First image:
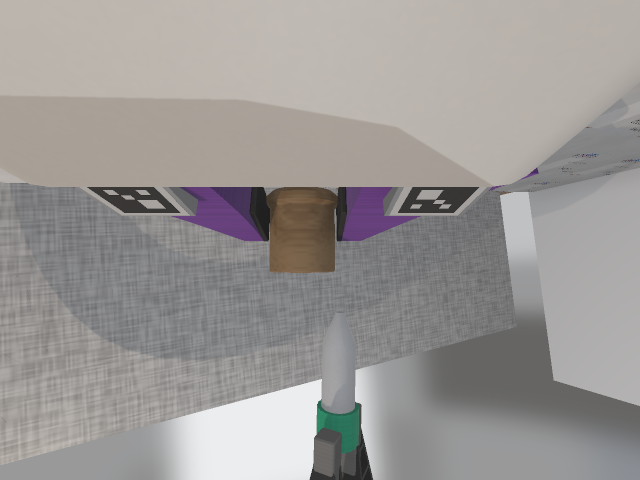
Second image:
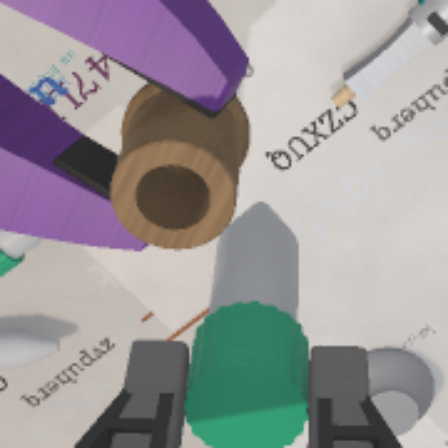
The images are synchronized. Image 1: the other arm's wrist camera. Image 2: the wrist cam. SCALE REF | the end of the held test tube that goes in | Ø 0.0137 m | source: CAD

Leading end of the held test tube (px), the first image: [339, 312]
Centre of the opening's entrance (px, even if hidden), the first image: [302, 271]
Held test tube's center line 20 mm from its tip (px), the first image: [338, 361]
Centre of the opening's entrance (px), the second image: [173, 197]
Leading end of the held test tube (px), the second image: [261, 209]
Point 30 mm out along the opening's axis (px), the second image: [154, 288]
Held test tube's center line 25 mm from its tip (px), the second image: [254, 296]
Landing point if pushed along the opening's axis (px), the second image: [264, 162]
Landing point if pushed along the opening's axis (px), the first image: [339, 270]

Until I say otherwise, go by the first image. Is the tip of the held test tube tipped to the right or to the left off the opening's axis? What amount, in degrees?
1 degree right

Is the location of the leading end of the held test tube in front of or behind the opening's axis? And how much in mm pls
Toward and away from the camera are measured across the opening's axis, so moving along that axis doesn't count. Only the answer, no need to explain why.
12.5 mm behind

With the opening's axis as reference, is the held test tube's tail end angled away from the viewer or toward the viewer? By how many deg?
0 degrees

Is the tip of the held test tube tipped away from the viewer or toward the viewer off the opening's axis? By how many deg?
0 degrees

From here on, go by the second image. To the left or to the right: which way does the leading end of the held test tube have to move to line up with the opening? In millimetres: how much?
16.3 mm left

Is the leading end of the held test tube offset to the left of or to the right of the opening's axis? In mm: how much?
16.3 mm right
